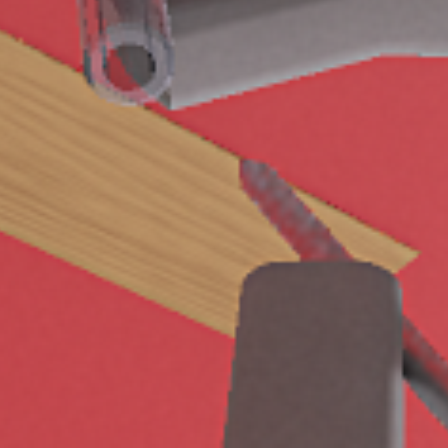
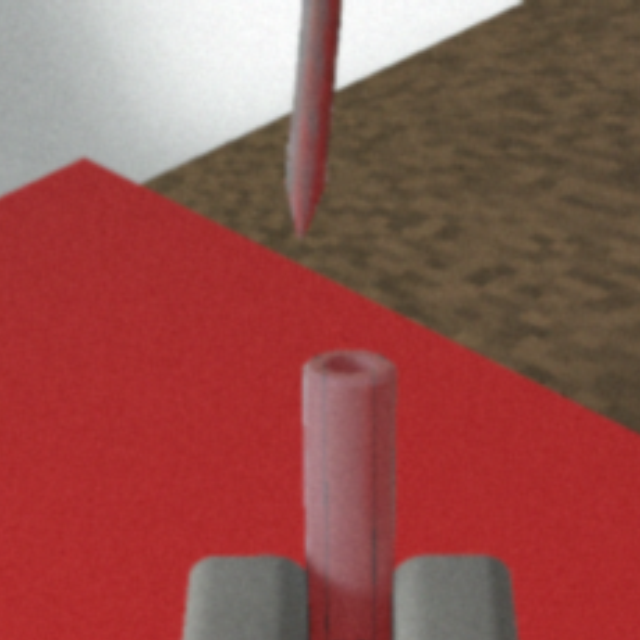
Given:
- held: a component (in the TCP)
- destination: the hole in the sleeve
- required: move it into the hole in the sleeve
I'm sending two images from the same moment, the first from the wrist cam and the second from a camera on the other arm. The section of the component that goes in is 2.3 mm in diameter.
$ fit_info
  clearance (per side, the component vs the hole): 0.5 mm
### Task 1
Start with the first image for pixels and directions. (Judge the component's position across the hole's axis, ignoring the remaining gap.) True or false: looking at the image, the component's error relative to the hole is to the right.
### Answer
True
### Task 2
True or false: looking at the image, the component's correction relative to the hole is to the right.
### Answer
False
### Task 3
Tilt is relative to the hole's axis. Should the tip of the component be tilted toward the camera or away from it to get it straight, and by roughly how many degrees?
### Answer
Toward the camera, 6°
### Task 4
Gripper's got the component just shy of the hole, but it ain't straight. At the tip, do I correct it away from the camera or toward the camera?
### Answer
Toward
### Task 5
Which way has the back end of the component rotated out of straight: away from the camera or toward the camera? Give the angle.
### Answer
Toward the camera, 6°
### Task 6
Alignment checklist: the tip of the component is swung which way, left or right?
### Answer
left
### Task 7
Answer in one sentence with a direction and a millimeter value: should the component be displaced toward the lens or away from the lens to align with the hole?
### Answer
It should be displaced 2.6 mm toward the lens.
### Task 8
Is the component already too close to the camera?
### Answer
No
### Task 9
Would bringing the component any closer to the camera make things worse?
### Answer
No
